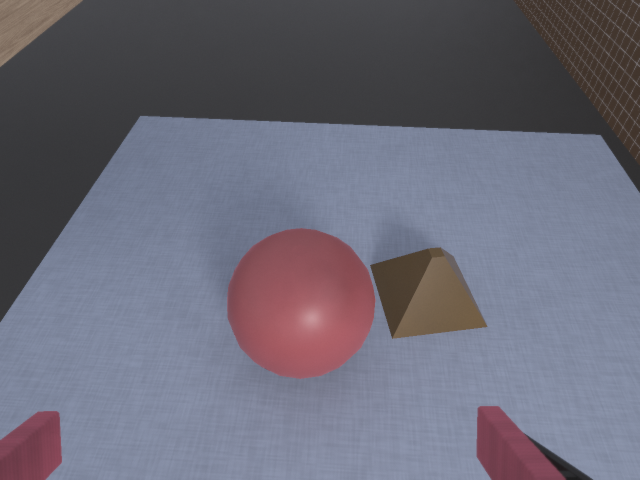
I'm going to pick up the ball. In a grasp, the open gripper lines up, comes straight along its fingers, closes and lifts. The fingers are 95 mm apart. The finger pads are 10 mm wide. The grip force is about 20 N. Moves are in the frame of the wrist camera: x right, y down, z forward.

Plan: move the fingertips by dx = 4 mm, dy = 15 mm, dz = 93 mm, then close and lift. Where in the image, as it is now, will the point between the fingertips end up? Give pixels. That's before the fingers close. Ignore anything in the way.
[303, 378]

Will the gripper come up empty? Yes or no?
Yes

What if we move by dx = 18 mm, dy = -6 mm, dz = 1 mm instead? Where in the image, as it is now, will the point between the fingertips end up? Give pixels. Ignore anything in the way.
[349, 404]

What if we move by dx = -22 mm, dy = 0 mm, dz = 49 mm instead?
[222, 372]

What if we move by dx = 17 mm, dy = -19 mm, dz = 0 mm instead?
[344, 349]

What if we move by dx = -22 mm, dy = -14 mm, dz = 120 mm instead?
[251, 301]
